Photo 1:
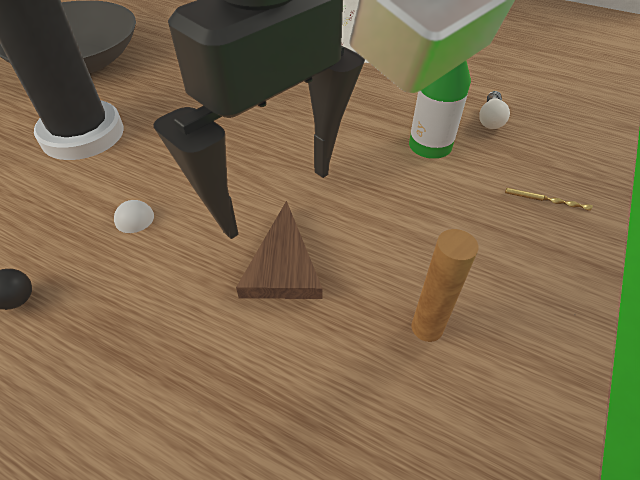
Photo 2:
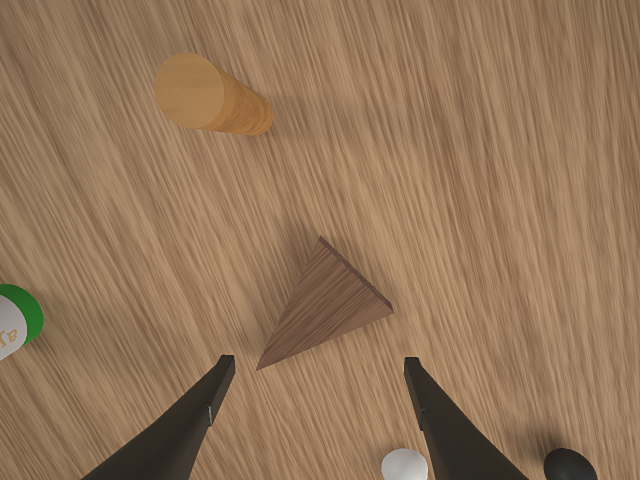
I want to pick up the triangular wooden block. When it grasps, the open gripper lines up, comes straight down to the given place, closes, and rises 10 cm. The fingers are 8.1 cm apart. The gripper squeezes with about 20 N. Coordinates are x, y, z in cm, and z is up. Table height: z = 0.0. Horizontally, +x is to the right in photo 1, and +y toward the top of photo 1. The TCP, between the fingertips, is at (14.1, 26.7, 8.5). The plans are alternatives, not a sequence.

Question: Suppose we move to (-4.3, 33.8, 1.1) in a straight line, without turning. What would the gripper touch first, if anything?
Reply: Nothing

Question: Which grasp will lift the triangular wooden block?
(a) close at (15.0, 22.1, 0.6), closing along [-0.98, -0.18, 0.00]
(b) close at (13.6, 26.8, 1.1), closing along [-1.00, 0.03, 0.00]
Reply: (b)

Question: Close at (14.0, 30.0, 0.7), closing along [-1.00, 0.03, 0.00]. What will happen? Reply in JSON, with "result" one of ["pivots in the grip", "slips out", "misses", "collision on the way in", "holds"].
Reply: {"result": "holds"}

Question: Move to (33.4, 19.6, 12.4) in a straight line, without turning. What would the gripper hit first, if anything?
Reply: Nothing

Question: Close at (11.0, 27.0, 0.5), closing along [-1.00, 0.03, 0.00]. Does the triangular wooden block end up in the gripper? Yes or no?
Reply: No

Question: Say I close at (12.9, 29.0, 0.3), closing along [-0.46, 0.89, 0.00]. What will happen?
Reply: A finger hits the triangular wooden block on the way in.

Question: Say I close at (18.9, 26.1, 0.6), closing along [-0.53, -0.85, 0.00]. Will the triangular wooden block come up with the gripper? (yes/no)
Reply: no
